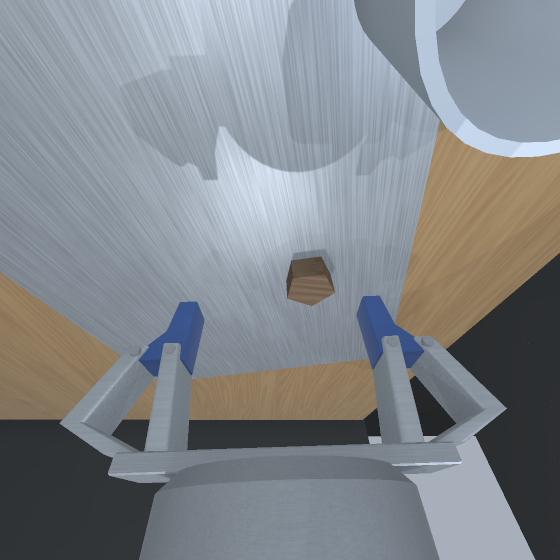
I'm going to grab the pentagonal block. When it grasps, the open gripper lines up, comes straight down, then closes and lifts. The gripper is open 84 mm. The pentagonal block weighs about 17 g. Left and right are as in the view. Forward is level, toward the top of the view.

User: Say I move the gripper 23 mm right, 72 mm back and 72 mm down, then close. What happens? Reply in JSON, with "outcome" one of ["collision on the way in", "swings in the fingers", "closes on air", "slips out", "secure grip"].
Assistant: {"outcome": "secure grip"}
